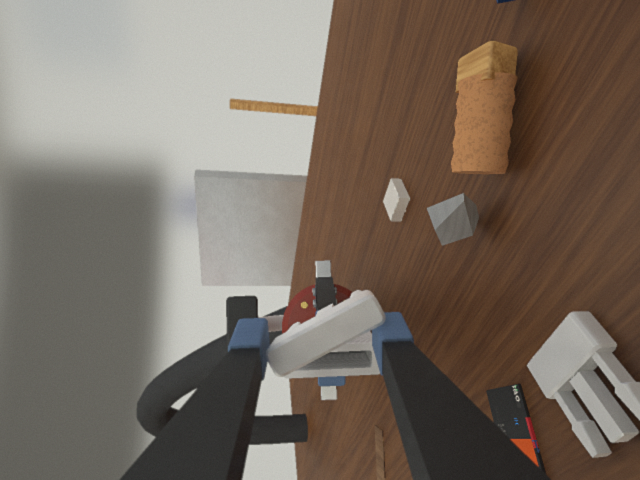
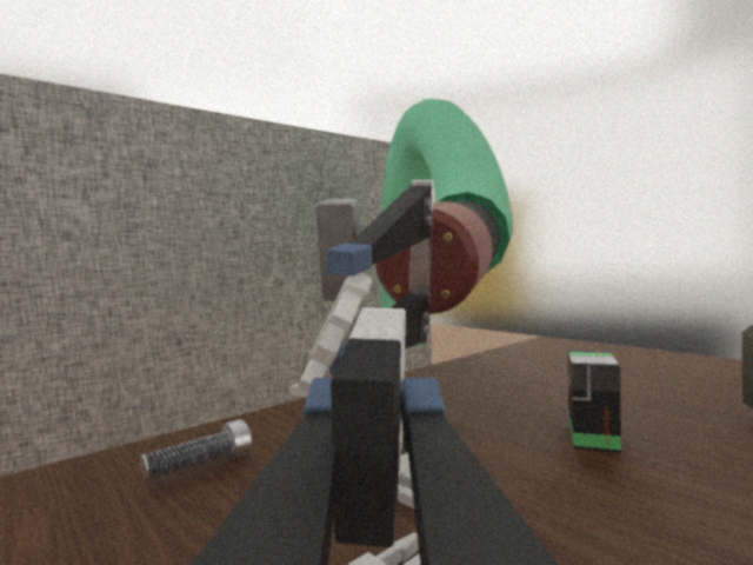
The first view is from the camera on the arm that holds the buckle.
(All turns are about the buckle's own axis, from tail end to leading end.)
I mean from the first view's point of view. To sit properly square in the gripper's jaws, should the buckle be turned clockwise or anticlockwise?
clockwise
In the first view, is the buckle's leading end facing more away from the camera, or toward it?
away
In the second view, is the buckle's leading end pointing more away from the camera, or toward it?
toward
